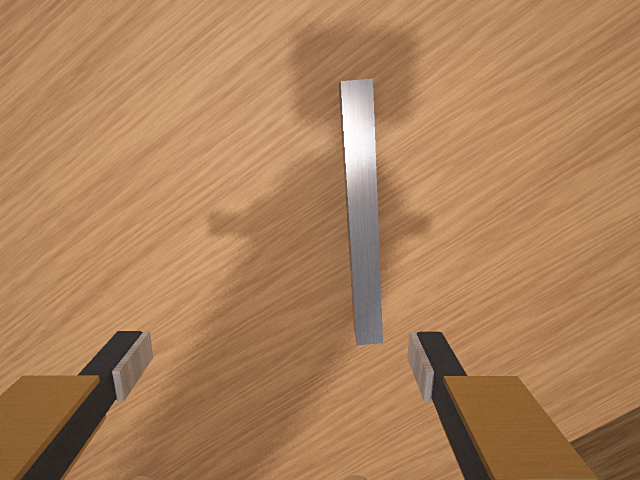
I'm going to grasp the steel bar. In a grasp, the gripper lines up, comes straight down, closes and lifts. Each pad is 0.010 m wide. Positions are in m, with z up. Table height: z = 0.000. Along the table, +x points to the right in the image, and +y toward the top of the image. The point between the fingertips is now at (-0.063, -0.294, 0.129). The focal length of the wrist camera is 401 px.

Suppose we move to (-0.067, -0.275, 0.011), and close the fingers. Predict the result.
A finger hits the steel bar on the way in.

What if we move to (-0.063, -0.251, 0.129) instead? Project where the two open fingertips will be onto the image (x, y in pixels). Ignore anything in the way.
(133, 210) and (417, 212)
